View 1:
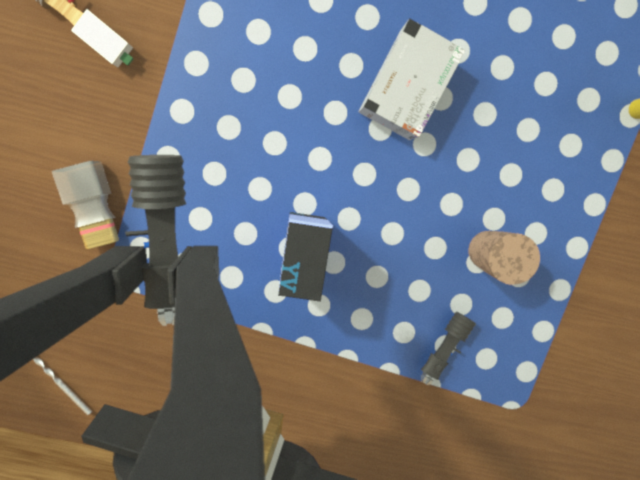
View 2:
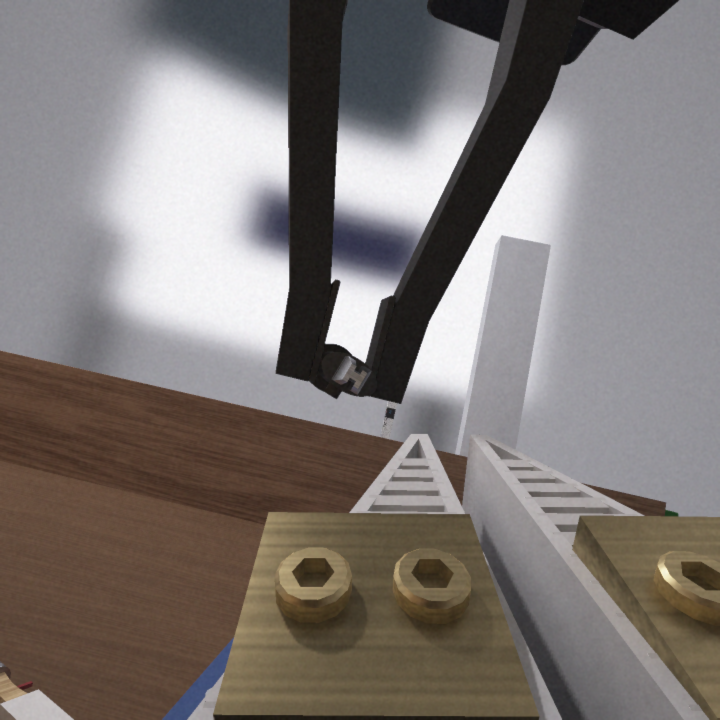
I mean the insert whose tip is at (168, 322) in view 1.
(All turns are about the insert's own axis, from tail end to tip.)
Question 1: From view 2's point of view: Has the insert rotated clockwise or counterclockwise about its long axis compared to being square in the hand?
clockwise
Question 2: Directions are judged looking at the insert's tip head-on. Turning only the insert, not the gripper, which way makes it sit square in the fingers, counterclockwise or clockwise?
counterclockwise
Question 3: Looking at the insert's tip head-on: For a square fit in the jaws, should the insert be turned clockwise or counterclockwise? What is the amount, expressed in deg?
17.3 deg counterclockwise
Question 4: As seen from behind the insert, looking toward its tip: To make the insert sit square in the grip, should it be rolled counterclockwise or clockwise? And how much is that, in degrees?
17.3 deg clockwise
